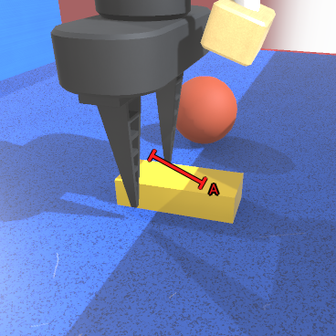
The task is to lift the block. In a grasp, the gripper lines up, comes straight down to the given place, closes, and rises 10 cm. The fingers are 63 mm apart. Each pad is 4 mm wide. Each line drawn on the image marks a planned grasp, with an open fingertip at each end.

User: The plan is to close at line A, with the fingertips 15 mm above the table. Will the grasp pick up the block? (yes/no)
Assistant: no
